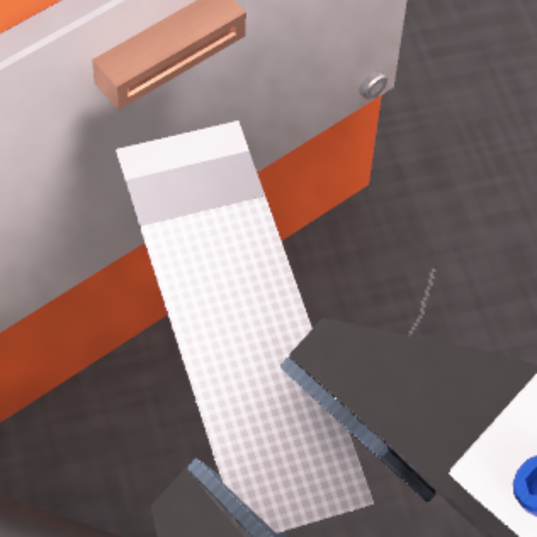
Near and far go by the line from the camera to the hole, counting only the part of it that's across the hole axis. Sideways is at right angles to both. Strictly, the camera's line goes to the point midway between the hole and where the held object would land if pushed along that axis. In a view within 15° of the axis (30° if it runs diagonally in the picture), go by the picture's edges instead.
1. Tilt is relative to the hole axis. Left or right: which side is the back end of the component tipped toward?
Left
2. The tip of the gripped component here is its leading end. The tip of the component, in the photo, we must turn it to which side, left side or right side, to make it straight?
left
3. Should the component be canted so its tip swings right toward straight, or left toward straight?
Left
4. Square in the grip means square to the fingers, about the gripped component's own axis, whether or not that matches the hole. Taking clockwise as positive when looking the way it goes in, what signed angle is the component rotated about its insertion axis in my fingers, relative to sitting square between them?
22°
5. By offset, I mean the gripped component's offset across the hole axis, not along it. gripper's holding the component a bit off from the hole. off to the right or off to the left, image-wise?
to the left
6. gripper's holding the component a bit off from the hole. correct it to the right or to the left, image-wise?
to the right
